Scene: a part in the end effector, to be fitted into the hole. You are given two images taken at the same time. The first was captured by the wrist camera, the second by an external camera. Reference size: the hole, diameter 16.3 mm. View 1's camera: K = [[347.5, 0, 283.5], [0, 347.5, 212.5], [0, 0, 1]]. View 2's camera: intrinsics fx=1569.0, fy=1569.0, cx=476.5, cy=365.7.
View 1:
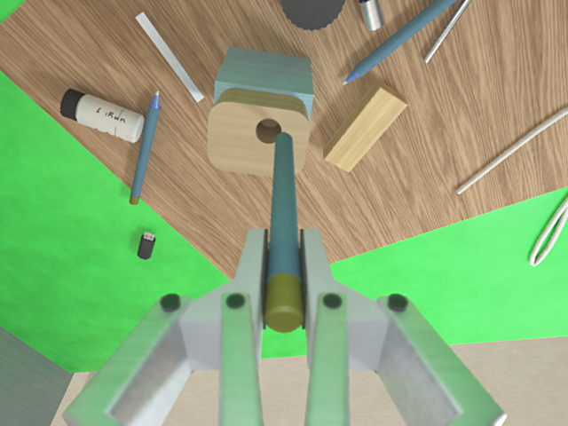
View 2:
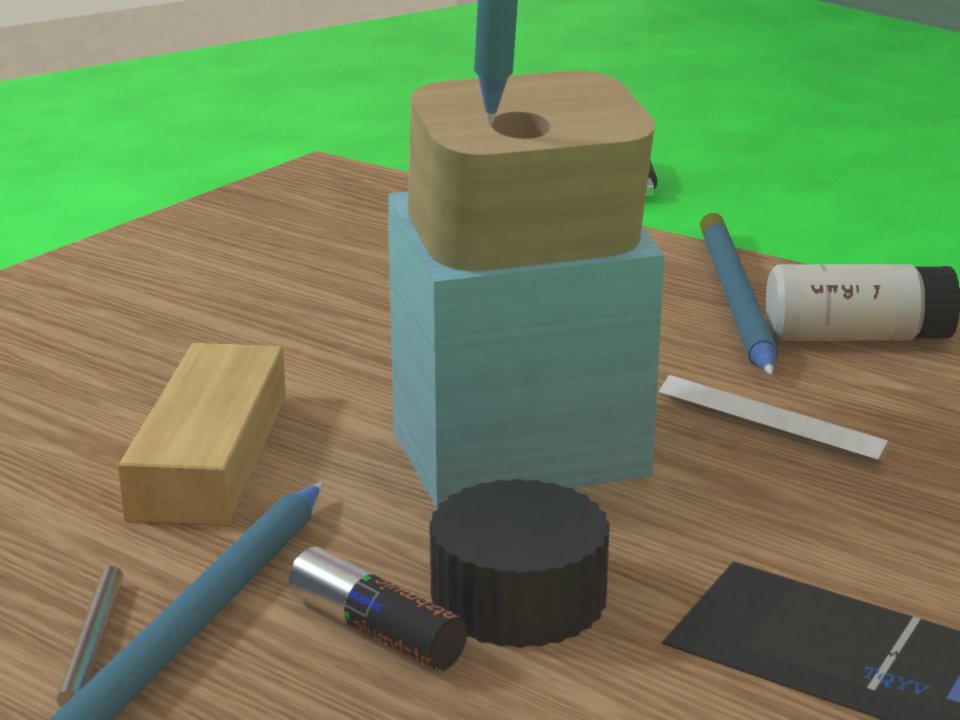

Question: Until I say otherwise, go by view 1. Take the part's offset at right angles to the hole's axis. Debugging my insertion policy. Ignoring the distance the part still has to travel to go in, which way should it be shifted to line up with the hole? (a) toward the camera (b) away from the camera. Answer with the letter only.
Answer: b
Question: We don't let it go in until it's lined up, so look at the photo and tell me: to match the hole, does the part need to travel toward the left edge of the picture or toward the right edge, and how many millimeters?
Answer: Toward the left edge, 9 mm
